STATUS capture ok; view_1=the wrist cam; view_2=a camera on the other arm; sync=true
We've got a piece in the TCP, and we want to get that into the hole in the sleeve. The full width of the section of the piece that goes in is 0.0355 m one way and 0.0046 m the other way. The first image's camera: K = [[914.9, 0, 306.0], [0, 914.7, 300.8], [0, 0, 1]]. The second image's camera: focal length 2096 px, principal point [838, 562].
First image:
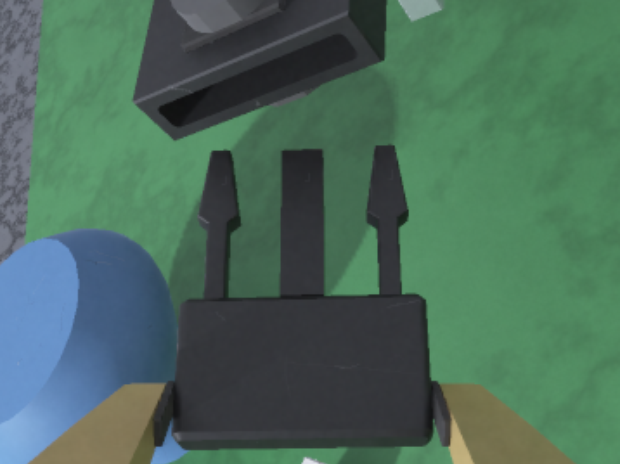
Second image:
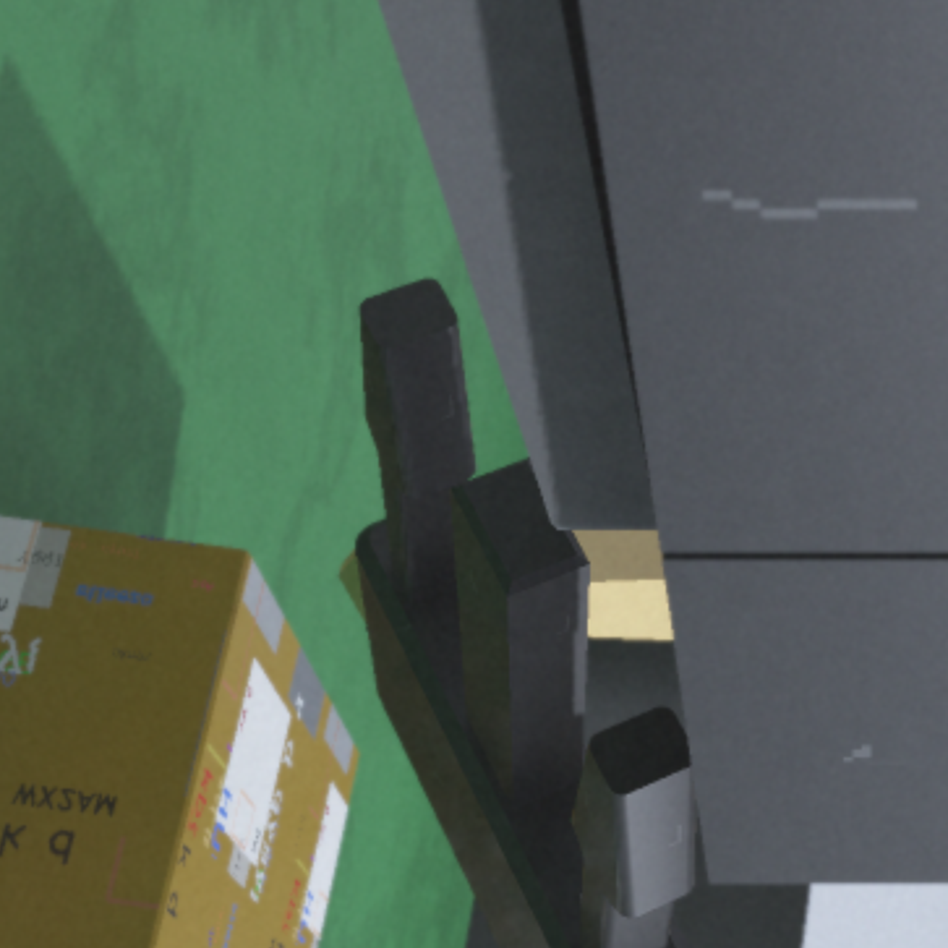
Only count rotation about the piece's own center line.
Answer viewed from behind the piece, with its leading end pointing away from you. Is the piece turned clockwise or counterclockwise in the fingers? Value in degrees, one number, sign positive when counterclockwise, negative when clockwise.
3.2
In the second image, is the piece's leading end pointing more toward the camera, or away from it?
toward
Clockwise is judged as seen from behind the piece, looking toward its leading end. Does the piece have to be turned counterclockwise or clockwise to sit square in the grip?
clockwise
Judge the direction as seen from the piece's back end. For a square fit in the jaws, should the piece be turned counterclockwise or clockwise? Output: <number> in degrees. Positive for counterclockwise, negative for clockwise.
-3.2
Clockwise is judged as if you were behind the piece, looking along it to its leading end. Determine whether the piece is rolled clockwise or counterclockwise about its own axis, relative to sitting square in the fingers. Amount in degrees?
counterclockwise, 3.2°
